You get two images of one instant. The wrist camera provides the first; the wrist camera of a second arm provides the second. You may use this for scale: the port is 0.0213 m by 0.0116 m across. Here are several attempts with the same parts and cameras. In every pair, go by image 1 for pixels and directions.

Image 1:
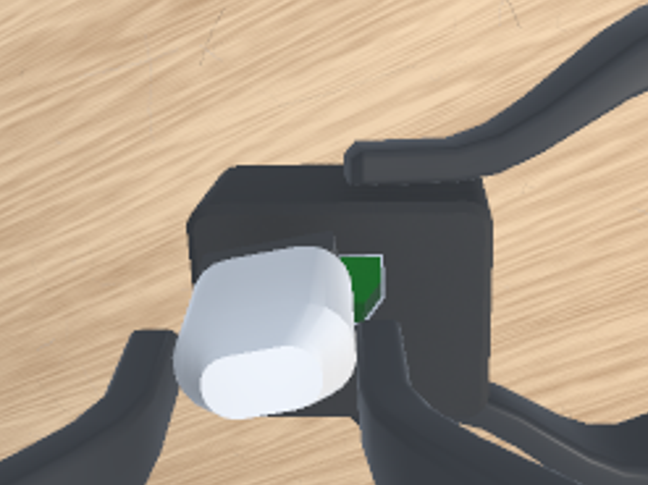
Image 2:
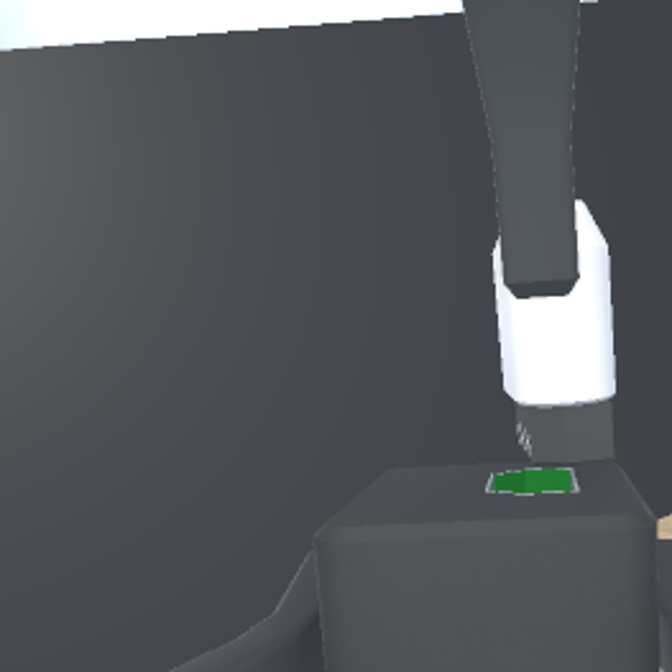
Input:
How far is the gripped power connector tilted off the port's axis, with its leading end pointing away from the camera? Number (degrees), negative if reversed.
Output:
0

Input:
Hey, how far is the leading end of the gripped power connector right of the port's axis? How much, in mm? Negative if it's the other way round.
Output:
-7.2

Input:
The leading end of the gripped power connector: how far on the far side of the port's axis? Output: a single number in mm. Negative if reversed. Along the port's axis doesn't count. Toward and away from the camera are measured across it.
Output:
-2.3

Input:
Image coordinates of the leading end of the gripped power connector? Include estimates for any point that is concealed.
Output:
(275, 272)

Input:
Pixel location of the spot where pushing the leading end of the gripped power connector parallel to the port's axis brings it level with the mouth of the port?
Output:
(278, 264)

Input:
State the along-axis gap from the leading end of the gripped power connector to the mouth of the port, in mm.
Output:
3.6 mm

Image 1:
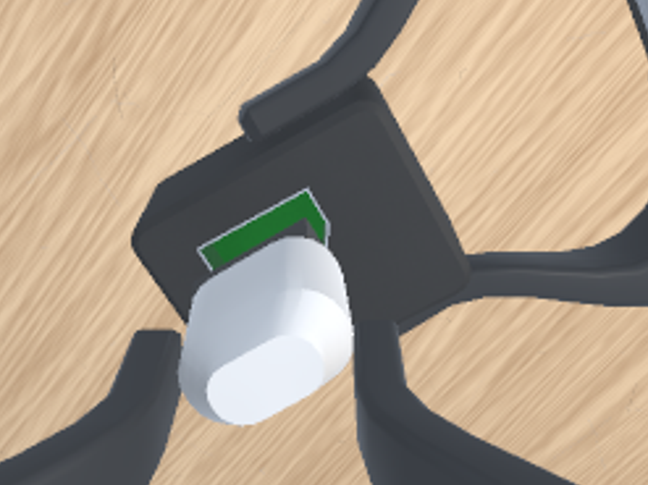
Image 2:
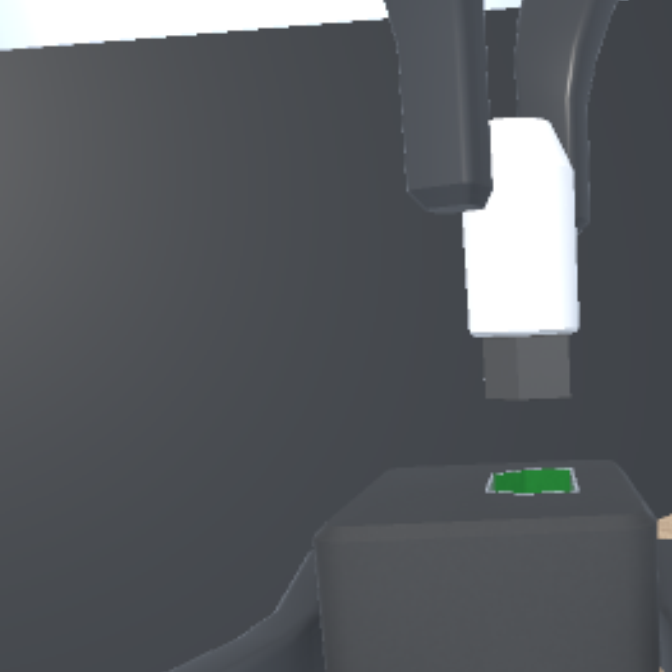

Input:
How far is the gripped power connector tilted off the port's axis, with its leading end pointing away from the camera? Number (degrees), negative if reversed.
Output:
1

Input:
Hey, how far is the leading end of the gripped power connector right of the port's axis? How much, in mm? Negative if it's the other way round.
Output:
0.1

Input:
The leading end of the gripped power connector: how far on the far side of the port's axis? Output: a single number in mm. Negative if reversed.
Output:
0.0

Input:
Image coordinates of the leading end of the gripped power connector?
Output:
(267, 276)

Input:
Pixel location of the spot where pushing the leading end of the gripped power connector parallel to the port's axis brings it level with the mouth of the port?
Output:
(270, 248)

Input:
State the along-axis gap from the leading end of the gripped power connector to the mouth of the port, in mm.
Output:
12.3 mm
